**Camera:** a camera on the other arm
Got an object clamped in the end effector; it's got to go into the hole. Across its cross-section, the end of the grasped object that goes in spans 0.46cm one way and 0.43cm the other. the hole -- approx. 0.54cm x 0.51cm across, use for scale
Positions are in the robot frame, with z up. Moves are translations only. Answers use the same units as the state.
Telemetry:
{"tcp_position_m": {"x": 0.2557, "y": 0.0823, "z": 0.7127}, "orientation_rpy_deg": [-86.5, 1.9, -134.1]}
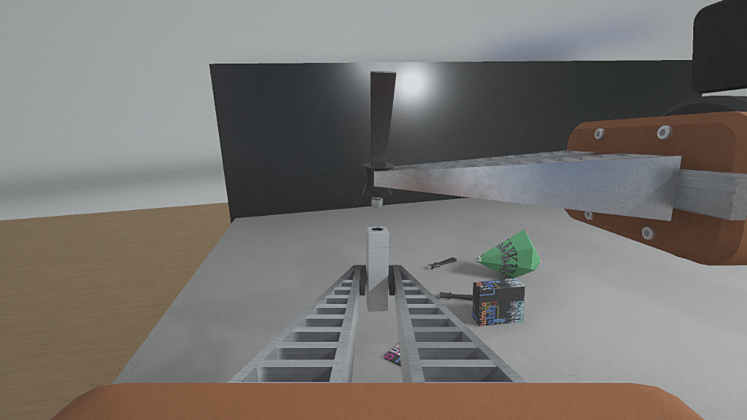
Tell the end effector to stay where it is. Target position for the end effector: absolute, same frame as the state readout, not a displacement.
{"x": 0.2557, "y": 0.0823, "z": 0.7127}
